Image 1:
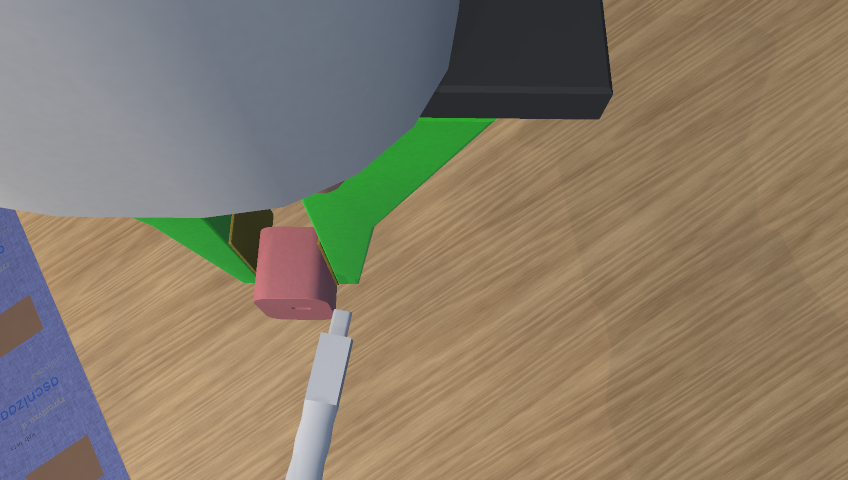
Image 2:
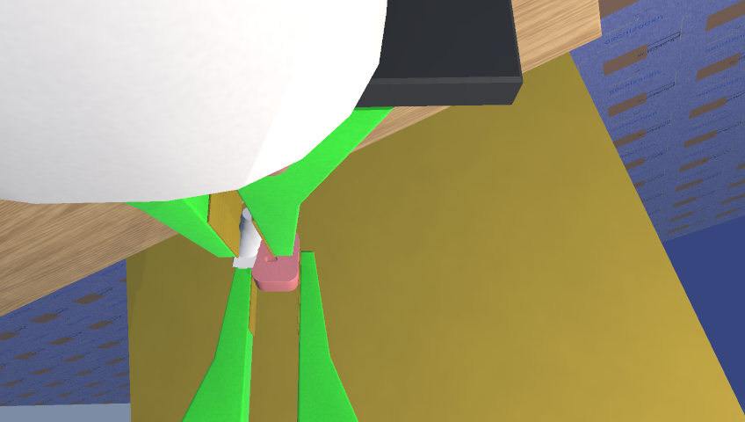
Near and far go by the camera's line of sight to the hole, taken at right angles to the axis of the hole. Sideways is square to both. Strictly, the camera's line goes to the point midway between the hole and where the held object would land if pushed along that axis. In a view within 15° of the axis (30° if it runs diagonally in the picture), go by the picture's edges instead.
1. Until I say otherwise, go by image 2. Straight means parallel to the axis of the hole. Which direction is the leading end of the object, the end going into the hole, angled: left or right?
left
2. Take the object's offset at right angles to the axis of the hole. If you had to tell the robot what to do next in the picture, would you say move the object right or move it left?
I'd say move it right.
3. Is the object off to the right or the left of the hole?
It's off to the left.
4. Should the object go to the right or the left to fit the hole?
It should go to the right.
